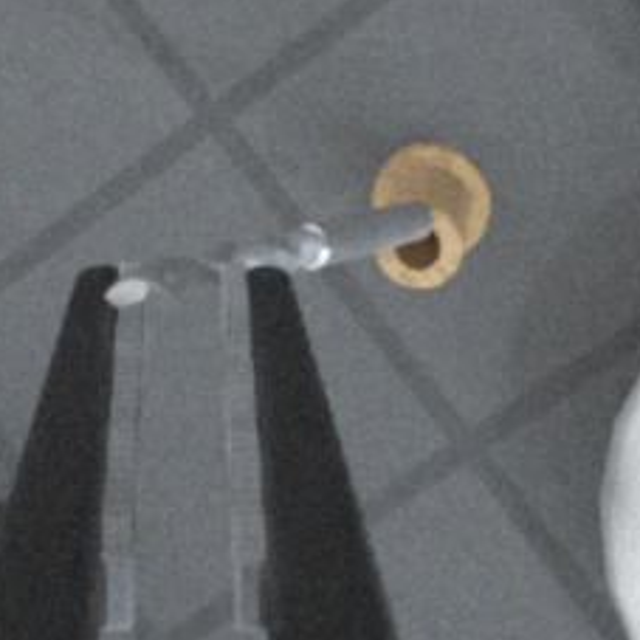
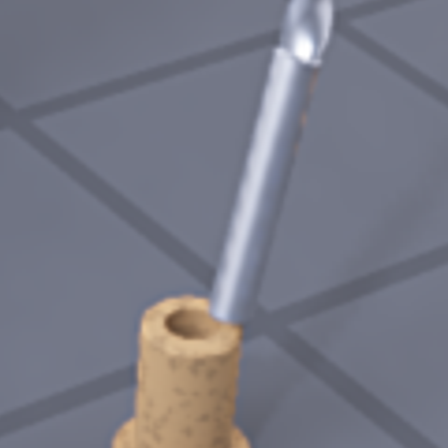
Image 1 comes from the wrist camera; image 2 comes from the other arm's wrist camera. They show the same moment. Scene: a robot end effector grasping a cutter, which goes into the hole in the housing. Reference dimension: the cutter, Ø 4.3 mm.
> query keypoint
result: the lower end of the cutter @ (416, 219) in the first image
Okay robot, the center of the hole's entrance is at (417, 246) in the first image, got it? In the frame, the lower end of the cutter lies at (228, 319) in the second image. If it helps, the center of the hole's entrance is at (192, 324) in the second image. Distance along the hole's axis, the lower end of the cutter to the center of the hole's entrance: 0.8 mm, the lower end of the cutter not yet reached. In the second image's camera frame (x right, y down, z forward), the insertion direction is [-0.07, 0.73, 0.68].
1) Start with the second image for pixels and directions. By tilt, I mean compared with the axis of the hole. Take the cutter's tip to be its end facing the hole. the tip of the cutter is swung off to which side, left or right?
left
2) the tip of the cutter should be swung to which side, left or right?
right
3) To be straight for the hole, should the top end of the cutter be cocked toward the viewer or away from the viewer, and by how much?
Toward the viewer, 19°
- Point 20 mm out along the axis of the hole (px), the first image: (396, 314)
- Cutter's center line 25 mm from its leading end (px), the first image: (307, 246)
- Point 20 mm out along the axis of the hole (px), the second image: (207, 136)
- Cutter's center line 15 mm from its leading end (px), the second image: (269, 164)
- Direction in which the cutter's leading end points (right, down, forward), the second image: [-0.24, 0.89, 0.39]
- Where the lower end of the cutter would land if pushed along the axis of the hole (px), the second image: (227, 326)
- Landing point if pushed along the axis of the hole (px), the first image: (417, 216)
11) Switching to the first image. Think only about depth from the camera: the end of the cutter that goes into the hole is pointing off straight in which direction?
Away from the camera
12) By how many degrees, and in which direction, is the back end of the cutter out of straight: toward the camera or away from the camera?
4°, toward the camera
